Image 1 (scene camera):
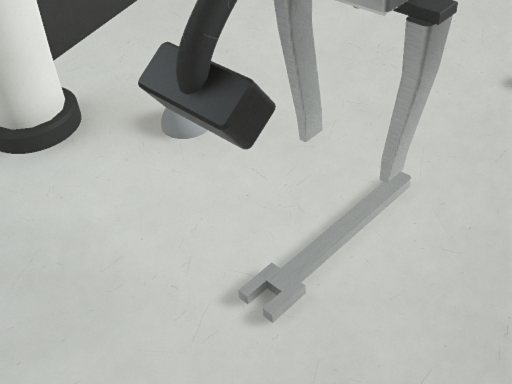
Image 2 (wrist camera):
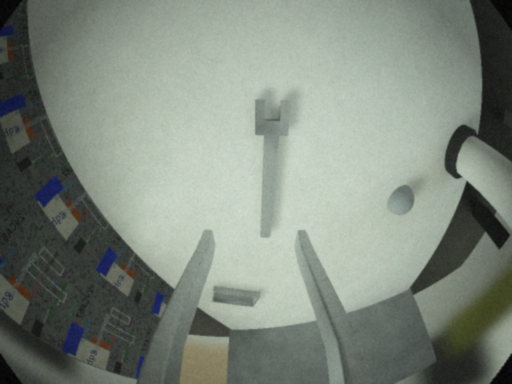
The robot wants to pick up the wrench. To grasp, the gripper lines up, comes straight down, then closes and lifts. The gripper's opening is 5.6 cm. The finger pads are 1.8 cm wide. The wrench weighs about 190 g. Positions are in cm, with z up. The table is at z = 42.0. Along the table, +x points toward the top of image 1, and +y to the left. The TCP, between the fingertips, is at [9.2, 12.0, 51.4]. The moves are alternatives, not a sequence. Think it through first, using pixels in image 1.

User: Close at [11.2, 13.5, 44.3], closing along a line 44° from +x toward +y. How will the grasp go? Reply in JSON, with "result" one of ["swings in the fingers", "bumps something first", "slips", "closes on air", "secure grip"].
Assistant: Open fingertips: [293, 197] and [352, 234]
Their height above the table: 2.3 cm
Way in: clear.
Between the pads: nothing. They close 1.4 cm short of it.
Answer: {"result": "closes on air"}

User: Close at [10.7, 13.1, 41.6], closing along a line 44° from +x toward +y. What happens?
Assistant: Open fingertips: [301, 226] and [358, 263]
Their height above the table: -0.4 cm
Way in: a finger hits the table at [292, 229].
Answer: A finger hits the table on the way in.

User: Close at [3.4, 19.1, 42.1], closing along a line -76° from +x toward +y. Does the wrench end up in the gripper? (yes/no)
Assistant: Open fingertips: [204, 335] and [287, 315]
Their height above the table: 0.1 cm
Way in: a finger hits the wrench at [284, 299].
Answer: no

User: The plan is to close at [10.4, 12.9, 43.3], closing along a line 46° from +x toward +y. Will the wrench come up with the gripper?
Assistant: Open fingertips: [301, 214] and [362, 250]
Their height above the table: 1.3 cm
Way in: clear.
Between the pads: nothing. They close 0.4 cm short of it.
Answer: No.
